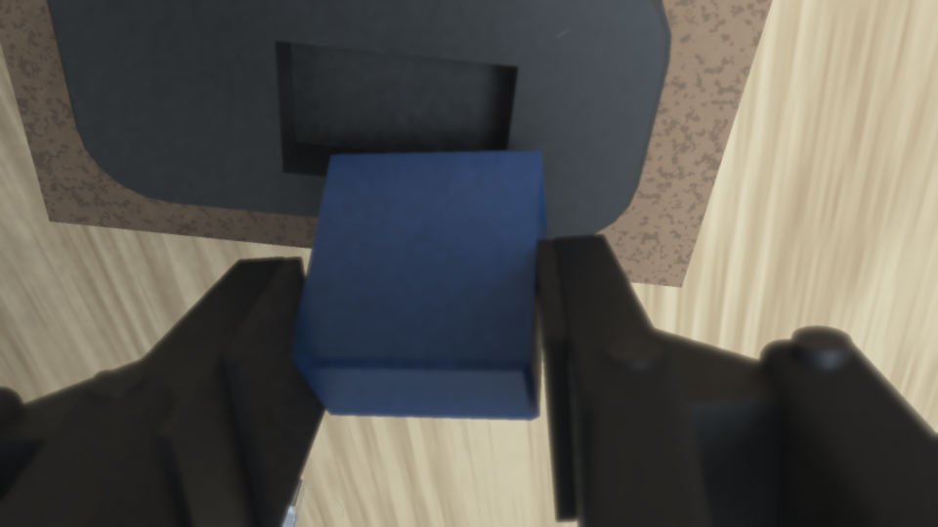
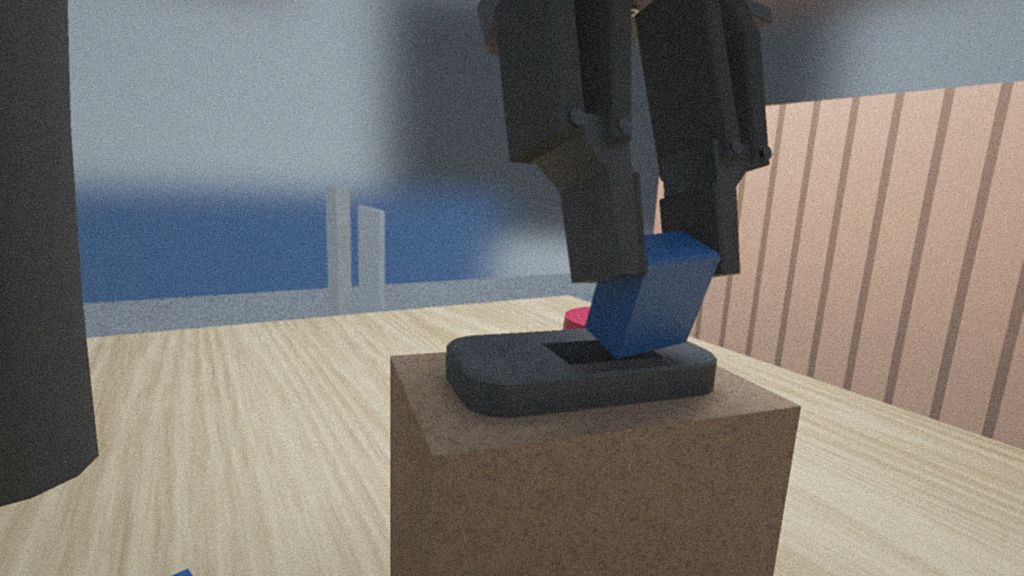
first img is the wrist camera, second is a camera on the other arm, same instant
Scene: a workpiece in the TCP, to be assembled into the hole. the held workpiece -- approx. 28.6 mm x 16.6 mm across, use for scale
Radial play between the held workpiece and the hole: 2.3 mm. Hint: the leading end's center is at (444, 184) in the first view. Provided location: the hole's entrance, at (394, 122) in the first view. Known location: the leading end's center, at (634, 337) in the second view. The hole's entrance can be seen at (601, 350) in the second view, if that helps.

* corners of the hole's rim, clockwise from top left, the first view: (274, 40), (518, 66), (501, 195), (283, 172)
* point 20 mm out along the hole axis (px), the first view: (373, 201)
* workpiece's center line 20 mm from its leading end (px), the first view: (429, 306)
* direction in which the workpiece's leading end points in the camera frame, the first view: [0.08, -0.85, 0.52]
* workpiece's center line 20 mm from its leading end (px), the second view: (653, 282)
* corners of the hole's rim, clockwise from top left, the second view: (541, 343), (628, 337), (664, 356), (569, 365)
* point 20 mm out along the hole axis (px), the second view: (606, 289)
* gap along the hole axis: 5.6 mm
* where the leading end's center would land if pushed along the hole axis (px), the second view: (633, 354)
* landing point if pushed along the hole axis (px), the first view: (447, 163)
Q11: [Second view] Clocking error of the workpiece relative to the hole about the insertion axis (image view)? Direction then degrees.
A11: CCW 11 deg
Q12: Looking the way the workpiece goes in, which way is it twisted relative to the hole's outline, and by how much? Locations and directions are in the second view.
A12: Counterclockwise, 11°
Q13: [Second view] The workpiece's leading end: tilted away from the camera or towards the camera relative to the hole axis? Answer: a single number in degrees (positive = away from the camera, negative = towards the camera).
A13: +16
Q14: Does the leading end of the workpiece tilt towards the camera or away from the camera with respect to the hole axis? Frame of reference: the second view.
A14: away
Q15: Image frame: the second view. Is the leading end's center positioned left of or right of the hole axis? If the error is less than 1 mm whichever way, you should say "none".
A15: right
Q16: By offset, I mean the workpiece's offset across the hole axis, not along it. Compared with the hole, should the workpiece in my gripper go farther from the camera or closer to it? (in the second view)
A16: It should go farther from the camera.
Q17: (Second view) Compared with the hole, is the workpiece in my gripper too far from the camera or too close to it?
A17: It's too close to the camera.
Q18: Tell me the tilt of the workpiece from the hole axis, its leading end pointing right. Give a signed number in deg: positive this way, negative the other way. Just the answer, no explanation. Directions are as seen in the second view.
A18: -11
